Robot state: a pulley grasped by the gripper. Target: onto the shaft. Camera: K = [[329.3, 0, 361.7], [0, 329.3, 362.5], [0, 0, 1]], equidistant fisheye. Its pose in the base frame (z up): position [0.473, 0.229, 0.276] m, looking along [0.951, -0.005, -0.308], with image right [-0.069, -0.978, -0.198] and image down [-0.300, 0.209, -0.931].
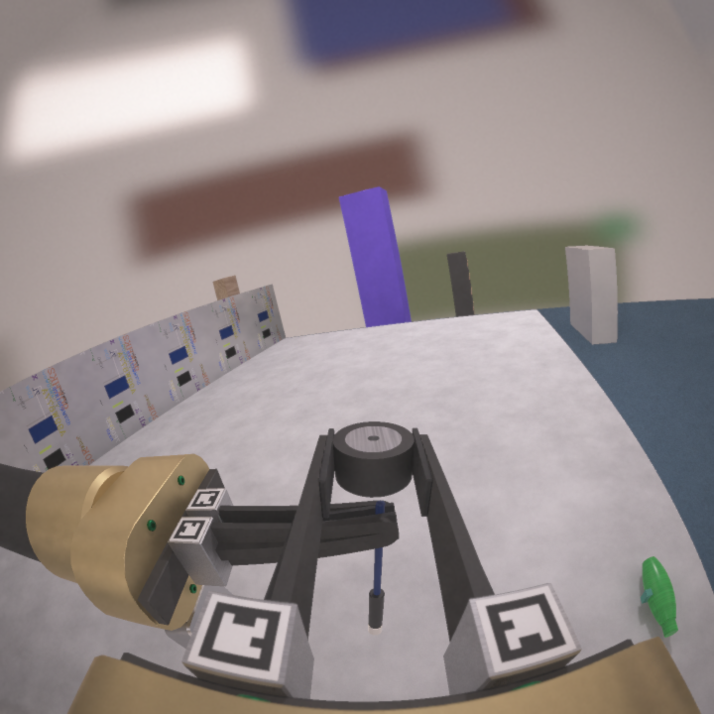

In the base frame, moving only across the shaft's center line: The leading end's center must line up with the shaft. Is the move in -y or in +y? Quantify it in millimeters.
-y, 2.8 mm
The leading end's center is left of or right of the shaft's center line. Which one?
Left
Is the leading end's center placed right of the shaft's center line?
No
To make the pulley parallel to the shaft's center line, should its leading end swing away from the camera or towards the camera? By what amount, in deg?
Away, 1°
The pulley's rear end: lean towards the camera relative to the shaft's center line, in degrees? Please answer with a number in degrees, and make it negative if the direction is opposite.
-1
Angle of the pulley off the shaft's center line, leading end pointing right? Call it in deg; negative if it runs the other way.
1
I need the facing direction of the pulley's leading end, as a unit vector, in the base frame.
[-0.05, 0.18, -0.98]
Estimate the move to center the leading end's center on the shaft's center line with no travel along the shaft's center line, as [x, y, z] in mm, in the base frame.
[-0.5, -2.8, -0.5]
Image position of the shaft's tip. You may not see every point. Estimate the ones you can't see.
[380, 502]
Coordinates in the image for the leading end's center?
[373, 475]
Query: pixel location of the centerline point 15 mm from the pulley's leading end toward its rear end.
[373, 441]
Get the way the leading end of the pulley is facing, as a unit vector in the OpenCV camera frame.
[0.02, 0.97, 0.25]
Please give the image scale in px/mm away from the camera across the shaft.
1.5
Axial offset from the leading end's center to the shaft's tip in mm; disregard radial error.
13.2 mm
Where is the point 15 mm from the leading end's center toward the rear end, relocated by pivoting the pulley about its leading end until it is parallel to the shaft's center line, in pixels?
[374, 442]
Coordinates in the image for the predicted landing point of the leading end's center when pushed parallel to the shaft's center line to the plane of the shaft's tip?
[373, 501]
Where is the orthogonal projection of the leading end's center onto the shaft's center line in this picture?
[381, 476]
